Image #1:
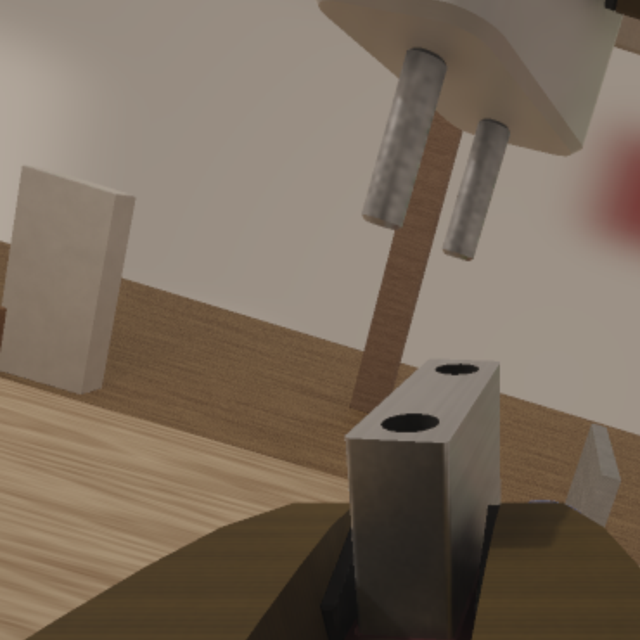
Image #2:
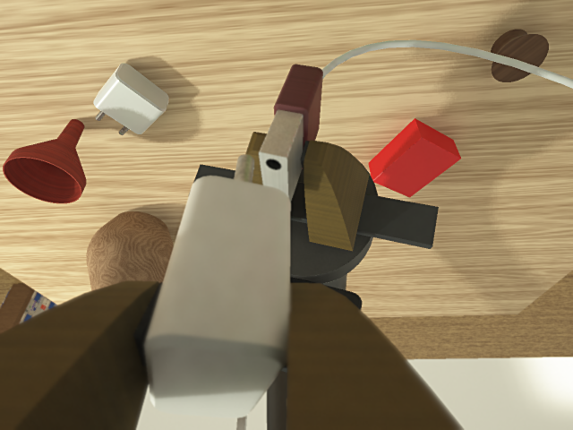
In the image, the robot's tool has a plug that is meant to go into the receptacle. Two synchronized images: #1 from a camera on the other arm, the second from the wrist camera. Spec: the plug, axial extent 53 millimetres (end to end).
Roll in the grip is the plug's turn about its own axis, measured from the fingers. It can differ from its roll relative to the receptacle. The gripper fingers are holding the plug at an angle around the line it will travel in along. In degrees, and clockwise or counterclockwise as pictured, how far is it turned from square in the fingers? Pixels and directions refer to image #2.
14 degrees, clockwise
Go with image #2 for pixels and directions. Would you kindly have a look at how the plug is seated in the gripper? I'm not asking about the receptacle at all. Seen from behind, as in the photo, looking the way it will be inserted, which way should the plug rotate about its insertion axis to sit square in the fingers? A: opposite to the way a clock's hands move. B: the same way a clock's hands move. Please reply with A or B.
A
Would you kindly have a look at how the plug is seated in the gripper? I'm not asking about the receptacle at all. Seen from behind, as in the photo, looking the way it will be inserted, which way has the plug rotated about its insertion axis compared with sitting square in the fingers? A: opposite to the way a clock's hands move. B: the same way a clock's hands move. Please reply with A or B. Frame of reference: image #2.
B
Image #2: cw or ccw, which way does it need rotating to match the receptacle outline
ccw
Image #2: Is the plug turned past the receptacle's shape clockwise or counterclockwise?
clockwise
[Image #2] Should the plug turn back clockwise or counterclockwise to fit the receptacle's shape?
counterclockwise
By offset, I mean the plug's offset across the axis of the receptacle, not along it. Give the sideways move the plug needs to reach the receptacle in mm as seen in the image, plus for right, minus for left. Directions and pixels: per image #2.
+9.4 mm
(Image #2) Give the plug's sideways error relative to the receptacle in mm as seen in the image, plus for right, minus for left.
-9.4 mm
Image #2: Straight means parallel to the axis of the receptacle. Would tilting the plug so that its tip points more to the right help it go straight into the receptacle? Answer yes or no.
yes
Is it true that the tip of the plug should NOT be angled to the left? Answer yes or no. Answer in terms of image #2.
yes
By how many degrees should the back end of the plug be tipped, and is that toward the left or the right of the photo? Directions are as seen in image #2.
11°, toward the left.
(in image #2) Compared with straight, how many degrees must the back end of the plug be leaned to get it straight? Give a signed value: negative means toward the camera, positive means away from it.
+16°
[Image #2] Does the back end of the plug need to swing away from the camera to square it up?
Yes
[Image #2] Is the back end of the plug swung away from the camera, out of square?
No
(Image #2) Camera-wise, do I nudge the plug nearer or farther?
farther
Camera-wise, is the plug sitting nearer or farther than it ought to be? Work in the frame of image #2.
nearer
